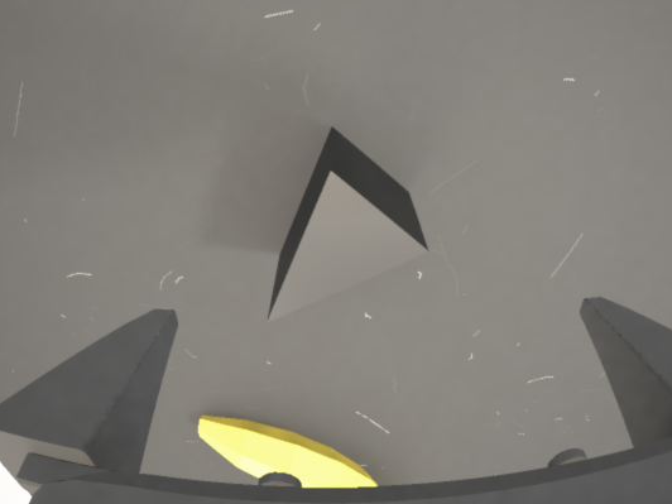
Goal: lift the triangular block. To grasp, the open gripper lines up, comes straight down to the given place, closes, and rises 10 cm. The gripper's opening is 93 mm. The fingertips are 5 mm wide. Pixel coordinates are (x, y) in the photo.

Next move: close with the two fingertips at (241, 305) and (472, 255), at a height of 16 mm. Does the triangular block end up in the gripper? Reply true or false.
false
